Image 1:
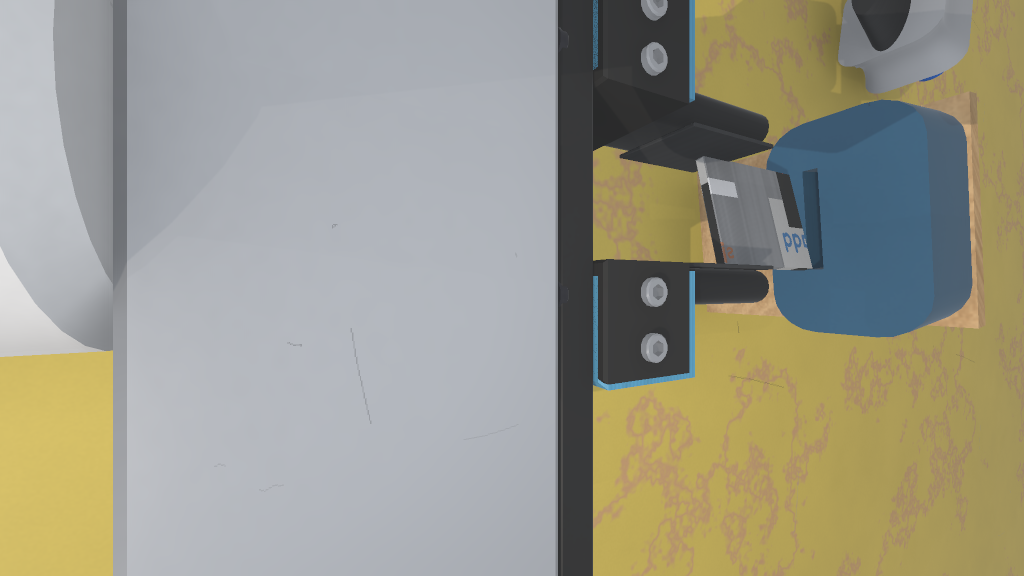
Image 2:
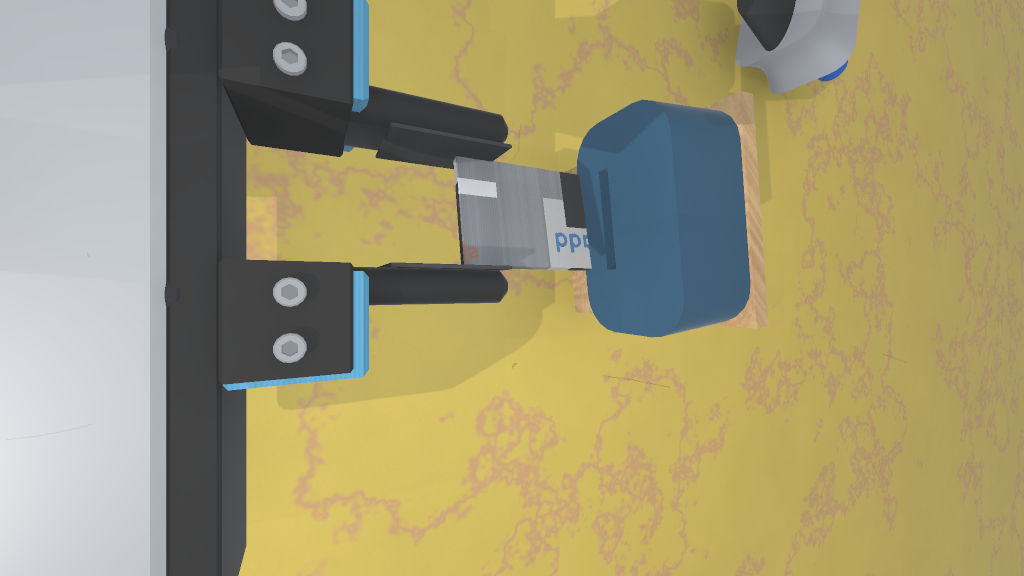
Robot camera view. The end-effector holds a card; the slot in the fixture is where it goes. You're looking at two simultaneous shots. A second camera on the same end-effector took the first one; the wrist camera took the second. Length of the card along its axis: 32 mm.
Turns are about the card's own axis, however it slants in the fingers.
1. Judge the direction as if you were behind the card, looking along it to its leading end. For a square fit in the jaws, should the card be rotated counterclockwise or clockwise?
Clockwise
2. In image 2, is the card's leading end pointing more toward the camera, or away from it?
Away
